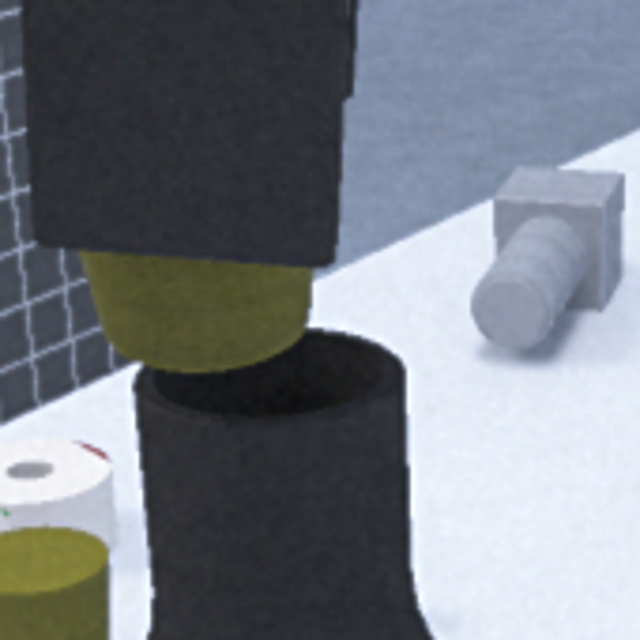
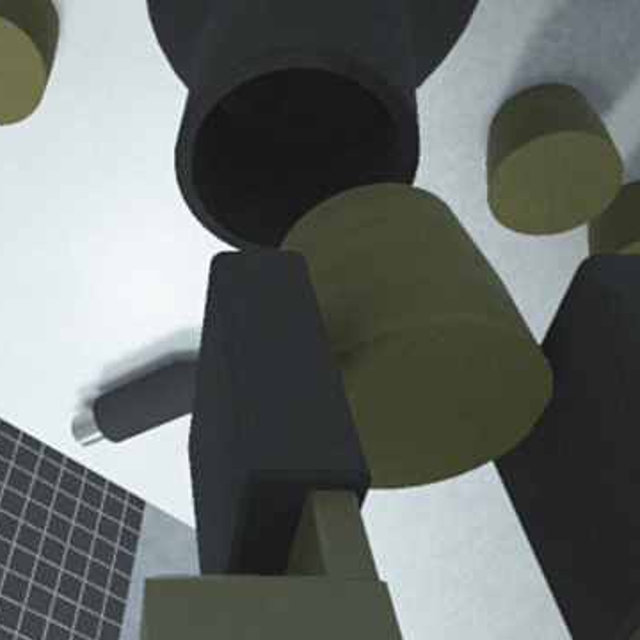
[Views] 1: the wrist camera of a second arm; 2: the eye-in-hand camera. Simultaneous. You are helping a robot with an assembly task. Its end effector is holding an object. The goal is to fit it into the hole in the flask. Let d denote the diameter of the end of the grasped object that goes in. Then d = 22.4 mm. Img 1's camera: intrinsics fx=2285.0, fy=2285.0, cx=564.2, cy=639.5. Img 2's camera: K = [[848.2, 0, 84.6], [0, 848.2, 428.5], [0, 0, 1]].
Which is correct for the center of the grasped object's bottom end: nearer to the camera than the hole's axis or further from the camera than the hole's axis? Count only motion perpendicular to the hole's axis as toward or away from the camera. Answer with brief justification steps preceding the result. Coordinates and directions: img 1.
Img 1: leading end at (207, 316), hole at (269, 372)
Img 2: leading end at (366, 259), hole at (292, 166)
Let g be the gap along the axis, d the offset away from img 1's camera, and s the offset to the right in img 1
s ≈ -5.6 mm
In img 1 it looks 5.5 mm out along the axis: 0.93 g + 0.36 d = 5.5
In img 2 it looks 8.7 mm across the axis (right is positive): -1.0 d - 0.01 s = 8.7
Solving: g = 9.3 mm, d = -8.6 mm
Final answer: nearer
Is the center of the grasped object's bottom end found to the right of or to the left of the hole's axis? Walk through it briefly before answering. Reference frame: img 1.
Leading end at (207, 316), hole at (269, 372)
Gap along the axis ≈ 9.3 mm
Pushed straight in, it lands at (214, 408)
Its miss has a component of 57.7 px to the left
Scale that way ≈ 10.32 px/mm
Offset = 57.7 / 10.32 = 5.6 mm
Final answer: left
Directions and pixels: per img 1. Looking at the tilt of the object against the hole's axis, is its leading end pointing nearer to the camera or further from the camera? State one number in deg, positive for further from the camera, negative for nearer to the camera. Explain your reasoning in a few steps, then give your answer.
If it were straight, the object would be seen about 70° from end-on
It's seen about 60° from end-on
Its tail end leans 70 - 60 = 10° nearer to the camera, so its leading end points further from the camera
Final answer: 10
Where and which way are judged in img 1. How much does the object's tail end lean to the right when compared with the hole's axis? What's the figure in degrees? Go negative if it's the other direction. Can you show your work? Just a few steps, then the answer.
Leading end at (207, 316)
10 mm back along its center line: (196, 221)
If it were straight, that would be at (199, 213)
The difference has a component of 2.9 px to the left
At about 11.03 px/mm, that's 2.9 / 11.03 = 0.3 mm
Its tail end leans asin(0.3 / 10) = 2° that way, so its leading end points to the right
Final answer: -2
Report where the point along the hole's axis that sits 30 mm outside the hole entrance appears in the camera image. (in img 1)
(249, 71)
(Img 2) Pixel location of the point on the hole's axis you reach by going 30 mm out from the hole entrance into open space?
(276, 350)
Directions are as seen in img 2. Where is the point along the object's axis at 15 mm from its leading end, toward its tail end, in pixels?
(395, 358)
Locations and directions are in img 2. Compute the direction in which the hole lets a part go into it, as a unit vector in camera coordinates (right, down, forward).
[0.20, -0.75, 0.63]
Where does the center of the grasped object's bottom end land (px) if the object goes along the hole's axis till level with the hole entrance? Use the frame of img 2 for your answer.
(365, 209)
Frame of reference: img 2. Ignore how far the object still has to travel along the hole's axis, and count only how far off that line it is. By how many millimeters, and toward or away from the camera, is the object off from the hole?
6.1 mm away from the camera.
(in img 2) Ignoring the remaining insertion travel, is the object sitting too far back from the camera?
Yes.
